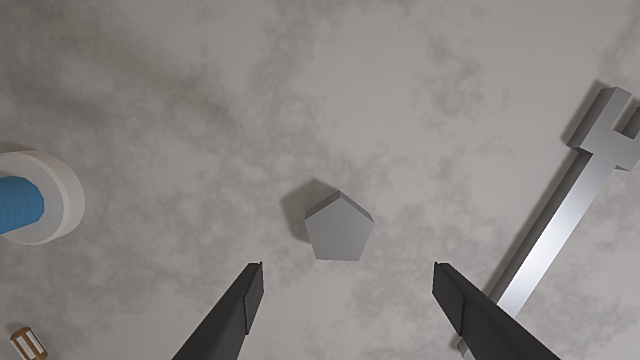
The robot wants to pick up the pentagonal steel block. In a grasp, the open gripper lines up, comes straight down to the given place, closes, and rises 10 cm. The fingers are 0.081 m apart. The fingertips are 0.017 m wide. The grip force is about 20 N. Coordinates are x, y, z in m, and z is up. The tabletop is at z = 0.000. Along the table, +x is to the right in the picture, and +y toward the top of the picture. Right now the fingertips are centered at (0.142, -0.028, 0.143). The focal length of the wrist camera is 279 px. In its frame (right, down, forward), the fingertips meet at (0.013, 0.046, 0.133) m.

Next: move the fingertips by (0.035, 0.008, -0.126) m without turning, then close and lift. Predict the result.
A finger hits the pentagonal steel block on the way in.
